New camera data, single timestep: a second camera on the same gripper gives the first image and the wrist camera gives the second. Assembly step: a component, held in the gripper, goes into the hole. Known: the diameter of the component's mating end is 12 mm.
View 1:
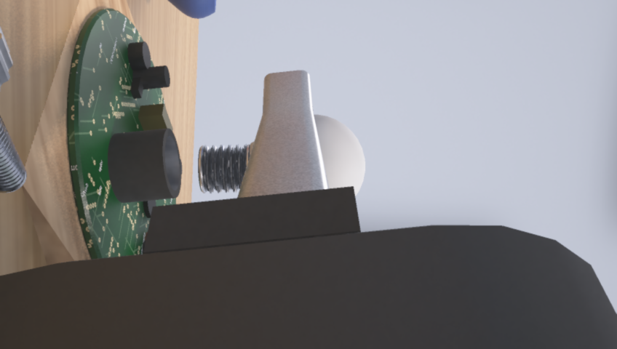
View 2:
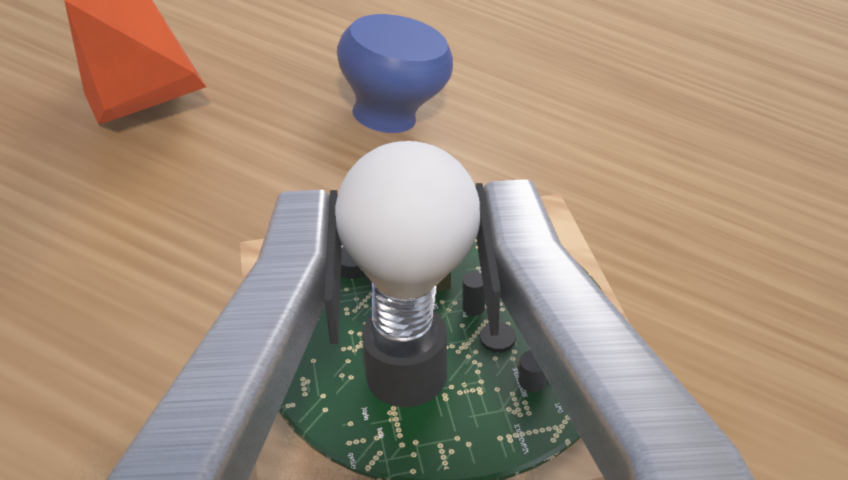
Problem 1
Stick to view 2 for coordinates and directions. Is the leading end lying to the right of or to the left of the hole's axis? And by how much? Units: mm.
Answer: Left, 0.3 mm
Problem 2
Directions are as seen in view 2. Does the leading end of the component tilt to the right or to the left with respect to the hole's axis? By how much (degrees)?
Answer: Left, 4°
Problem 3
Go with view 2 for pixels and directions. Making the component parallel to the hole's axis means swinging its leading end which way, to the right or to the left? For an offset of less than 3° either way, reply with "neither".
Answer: Right
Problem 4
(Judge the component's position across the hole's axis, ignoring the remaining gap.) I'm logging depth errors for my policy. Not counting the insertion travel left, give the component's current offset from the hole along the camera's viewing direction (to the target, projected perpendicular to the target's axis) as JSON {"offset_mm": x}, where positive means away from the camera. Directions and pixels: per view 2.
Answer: {"offset_mm": -3.7}
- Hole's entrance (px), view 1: [172, 163]
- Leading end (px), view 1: [201, 169]
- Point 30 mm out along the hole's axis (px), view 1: [294, 151]
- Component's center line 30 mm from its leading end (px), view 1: [326, 165]
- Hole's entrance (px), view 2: [404, 332]
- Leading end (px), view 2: [402, 320]
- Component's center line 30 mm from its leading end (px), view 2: [408, 199]
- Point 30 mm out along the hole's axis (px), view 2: [398, 218]
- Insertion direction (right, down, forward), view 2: [0.02, 0.75, 0.66]
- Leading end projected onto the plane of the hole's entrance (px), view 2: [403, 346]
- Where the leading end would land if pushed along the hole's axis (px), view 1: [170, 172]
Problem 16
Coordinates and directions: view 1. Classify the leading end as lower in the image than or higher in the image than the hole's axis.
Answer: Lower
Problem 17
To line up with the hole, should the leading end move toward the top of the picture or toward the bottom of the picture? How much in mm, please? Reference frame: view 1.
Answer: Up, 2.2 mm
